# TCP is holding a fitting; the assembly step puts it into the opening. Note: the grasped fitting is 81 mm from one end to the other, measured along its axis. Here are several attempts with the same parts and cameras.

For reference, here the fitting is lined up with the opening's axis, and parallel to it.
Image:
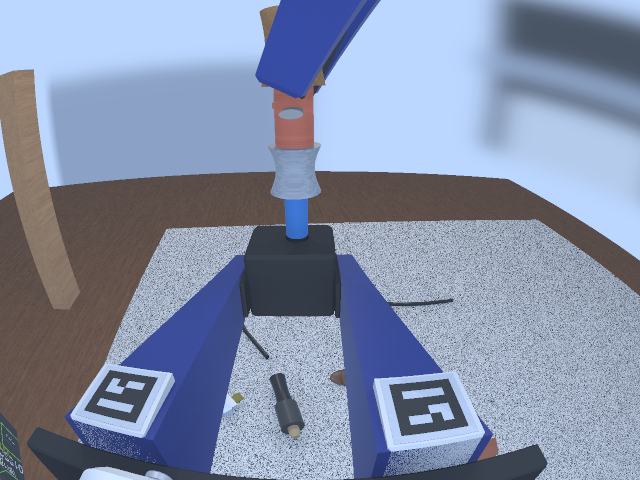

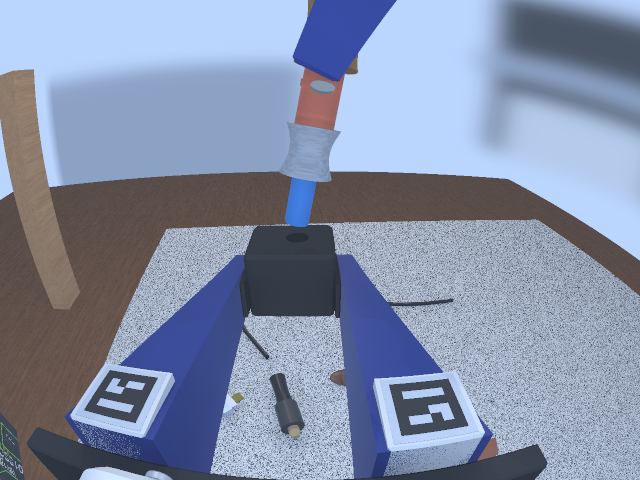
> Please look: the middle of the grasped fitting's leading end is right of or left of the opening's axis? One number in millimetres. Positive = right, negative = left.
-0.1
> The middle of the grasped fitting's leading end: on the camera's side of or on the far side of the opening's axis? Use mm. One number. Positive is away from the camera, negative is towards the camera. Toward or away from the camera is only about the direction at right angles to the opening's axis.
-6.3
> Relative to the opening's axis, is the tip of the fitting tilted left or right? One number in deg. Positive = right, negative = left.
-11.3
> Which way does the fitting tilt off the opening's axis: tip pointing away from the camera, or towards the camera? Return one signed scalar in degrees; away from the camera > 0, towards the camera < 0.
-5.4
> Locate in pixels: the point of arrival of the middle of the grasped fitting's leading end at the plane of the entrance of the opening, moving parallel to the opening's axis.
(297, 244)
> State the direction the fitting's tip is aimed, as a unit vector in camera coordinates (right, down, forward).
[-0.18, 0.92, 0.35]
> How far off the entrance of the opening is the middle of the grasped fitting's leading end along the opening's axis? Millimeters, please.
8.8 mm

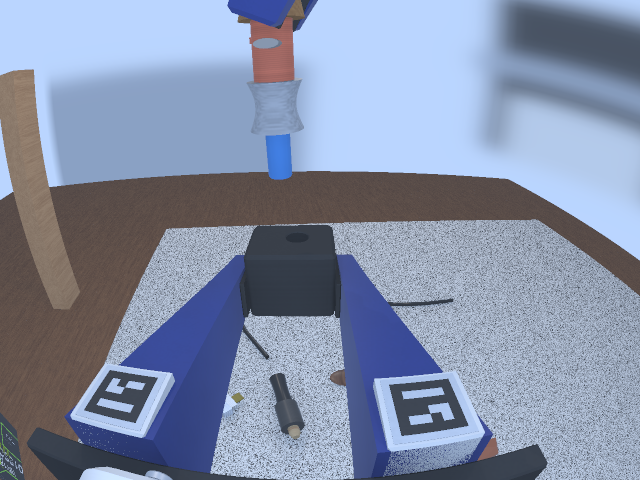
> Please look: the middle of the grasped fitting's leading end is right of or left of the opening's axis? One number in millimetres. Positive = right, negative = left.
-5.3
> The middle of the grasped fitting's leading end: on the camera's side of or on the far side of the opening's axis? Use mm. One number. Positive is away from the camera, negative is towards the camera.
2.3
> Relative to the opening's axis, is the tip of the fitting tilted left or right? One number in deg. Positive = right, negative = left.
1.5
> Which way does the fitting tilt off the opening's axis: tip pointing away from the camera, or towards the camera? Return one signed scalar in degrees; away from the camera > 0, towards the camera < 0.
5.9
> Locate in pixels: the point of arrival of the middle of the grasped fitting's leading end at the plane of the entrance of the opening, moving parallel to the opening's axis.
(283, 234)
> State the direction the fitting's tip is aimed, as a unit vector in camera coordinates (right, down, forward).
[0.03, 0.84, 0.55]
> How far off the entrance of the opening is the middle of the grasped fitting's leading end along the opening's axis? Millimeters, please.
24.1 mm

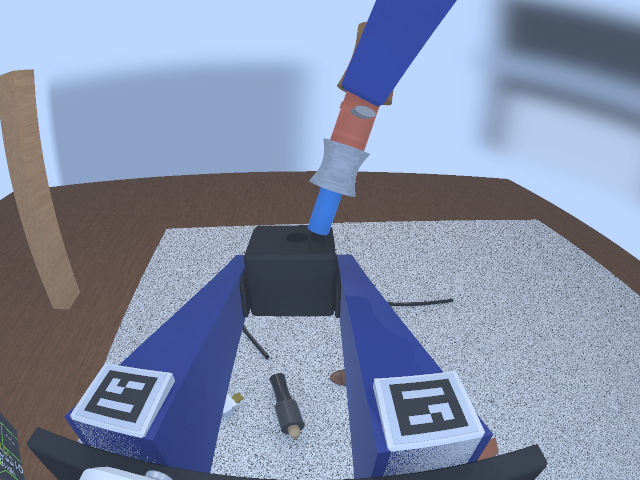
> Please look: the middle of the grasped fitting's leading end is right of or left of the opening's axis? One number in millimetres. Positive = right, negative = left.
7.9
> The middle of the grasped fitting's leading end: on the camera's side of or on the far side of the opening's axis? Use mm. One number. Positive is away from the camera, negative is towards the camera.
1.5
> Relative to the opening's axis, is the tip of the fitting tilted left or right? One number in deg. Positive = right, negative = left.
-18.9
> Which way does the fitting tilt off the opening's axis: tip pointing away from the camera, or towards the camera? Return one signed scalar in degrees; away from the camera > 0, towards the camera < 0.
-10.5
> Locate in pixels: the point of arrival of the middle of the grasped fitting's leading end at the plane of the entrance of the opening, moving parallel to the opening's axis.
(317, 234)
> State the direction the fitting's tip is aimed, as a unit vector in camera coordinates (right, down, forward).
[-0.31, 0.91, 0.27]
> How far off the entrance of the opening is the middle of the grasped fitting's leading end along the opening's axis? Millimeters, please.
1.6 mm

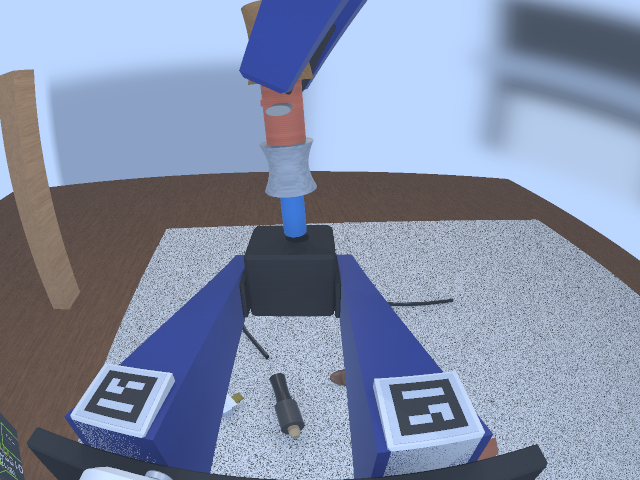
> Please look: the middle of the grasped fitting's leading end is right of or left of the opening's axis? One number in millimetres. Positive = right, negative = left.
-0.6
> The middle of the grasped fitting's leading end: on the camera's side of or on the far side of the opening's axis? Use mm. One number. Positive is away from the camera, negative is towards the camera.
-1.8
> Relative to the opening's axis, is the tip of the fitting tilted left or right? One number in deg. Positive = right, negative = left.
3.6
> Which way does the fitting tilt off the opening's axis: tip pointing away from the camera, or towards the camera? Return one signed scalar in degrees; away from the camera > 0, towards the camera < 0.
0.7
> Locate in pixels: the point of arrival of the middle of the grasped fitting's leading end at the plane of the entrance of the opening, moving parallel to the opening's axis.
(295, 239)
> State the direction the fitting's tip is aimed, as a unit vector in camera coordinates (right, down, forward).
[0.07, 0.88, 0.47]
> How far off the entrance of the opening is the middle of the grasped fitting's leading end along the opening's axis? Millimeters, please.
2.9 mm

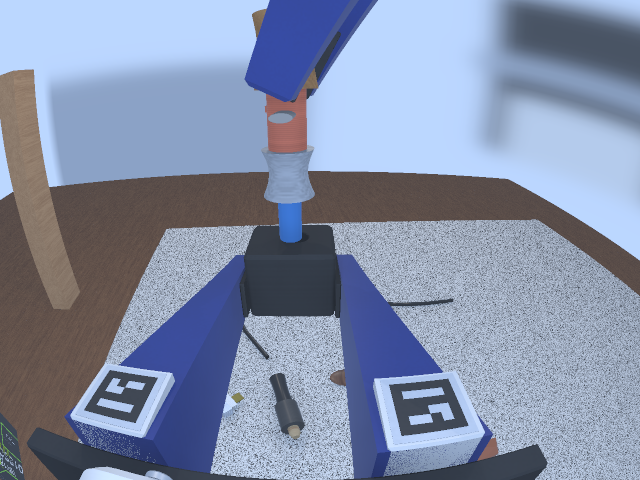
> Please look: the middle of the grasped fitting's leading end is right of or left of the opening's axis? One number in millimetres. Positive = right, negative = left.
-2.4
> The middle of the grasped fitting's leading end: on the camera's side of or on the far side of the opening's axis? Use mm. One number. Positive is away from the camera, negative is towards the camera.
-0.8
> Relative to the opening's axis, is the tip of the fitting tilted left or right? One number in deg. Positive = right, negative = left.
0.0
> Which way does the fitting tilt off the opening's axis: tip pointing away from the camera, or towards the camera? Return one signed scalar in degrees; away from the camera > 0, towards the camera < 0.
0.0
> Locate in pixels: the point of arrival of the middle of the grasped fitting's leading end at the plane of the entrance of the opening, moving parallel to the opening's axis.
(291, 238)
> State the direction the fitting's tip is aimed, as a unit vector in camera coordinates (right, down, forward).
[0.01, 0.89, 0.46]
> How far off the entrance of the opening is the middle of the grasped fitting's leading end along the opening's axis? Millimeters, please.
0.1 mm

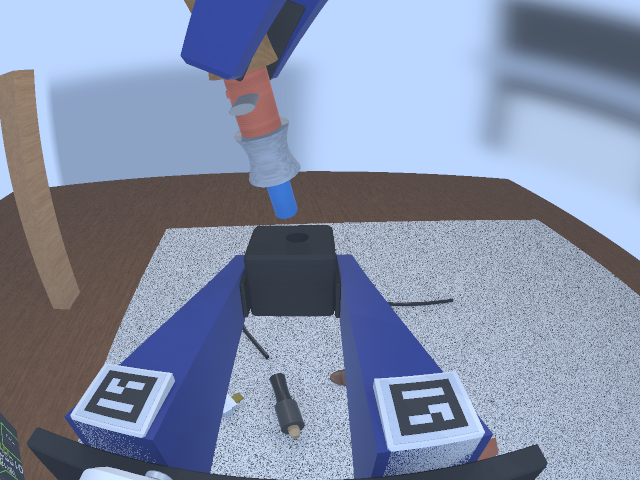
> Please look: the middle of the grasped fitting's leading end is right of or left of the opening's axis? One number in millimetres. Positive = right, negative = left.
-3.6
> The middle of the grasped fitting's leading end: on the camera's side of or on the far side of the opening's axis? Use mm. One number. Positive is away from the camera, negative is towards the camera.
1.1
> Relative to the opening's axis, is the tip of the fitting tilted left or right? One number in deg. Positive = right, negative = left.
11.9
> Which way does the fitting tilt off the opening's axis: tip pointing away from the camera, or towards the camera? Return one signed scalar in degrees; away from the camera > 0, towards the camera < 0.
13.3
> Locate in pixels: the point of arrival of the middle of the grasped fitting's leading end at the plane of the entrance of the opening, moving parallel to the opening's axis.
(287, 236)
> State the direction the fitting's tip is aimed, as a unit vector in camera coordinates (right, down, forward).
[0.20, 0.74, 0.65]
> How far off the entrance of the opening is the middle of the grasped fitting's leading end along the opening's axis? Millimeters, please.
10.0 mm

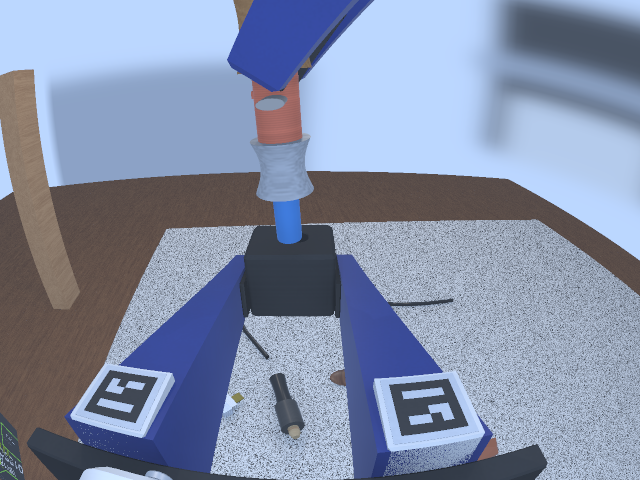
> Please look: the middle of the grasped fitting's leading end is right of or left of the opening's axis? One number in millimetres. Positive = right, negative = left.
-2.7
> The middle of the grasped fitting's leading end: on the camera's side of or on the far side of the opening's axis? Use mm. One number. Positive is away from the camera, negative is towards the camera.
-12.6
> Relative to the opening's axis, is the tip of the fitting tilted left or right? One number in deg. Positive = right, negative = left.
2.9
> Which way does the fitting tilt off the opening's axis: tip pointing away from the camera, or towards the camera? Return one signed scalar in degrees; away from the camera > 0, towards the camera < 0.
2.8
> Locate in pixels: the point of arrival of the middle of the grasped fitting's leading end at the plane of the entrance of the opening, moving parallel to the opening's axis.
(290, 253)
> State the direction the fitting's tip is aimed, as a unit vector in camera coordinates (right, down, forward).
[0.06, 0.86, 0.50]
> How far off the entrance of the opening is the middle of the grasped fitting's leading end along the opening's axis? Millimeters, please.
6.1 mm
